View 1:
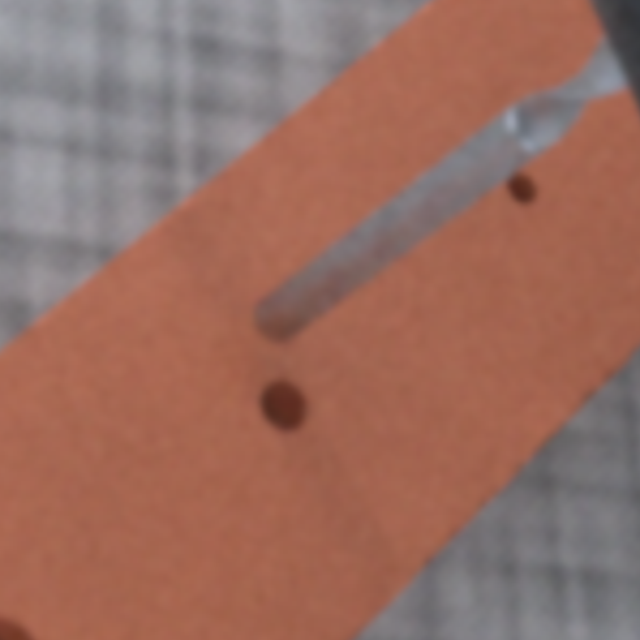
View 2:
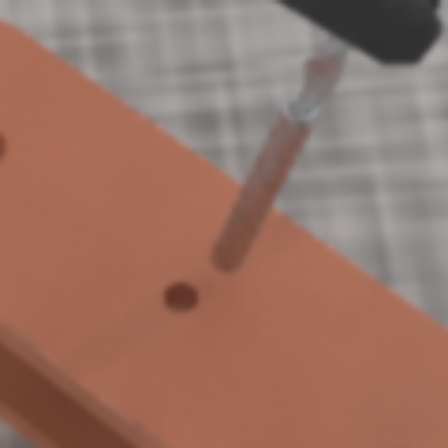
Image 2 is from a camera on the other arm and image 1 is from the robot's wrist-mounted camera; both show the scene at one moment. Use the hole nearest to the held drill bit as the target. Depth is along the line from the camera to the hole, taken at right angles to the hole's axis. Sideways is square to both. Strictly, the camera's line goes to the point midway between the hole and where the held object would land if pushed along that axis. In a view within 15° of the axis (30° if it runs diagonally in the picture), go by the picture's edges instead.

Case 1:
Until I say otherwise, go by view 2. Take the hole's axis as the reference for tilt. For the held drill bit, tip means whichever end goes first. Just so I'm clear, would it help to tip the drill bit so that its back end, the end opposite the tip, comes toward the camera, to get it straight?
No
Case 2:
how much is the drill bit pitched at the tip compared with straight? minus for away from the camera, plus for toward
-8°
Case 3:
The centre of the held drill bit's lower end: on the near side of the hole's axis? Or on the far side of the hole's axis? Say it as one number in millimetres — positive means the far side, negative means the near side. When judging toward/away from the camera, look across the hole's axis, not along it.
2.8
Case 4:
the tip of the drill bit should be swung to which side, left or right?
right
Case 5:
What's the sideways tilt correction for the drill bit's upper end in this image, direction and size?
Left, 10°
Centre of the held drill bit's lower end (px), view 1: (270, 323)
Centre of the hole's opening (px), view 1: (283, 405)
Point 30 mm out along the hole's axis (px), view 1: (527, 235)
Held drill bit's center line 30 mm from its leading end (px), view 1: (580, 88)
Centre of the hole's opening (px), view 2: (180, 297)
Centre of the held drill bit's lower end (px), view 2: (225, 258)
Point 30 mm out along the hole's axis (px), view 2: (203, 70)
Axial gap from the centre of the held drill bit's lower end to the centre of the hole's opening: 2.6 mm
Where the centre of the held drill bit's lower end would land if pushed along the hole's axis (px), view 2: (223, 275)
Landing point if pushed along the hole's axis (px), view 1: (252, 337)
